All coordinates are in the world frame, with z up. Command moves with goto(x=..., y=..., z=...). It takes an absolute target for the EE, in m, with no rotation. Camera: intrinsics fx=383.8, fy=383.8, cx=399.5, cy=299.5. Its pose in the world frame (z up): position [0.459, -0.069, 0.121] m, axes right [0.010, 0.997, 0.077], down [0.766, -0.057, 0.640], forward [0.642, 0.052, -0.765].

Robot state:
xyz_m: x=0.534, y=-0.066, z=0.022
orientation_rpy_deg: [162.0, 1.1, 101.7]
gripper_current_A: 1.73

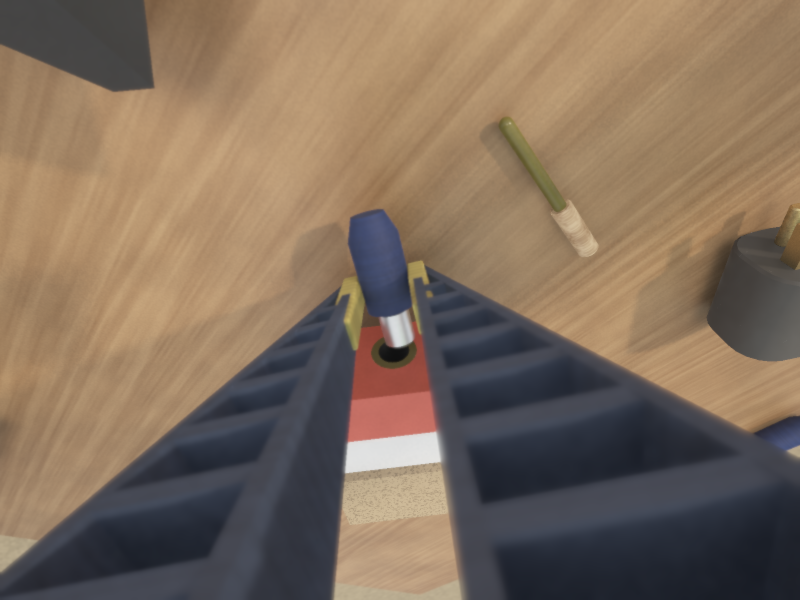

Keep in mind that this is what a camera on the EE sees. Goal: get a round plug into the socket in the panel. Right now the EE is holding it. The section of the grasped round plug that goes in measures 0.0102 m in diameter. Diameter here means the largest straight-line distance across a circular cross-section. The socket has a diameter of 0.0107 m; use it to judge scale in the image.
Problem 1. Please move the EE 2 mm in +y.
goto(x=0.534, y=-0.064, z=0.022)
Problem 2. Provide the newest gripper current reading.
1.73 A
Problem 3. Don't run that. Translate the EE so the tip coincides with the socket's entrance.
goto(x=0.538, y=-0.069, z=0.022)
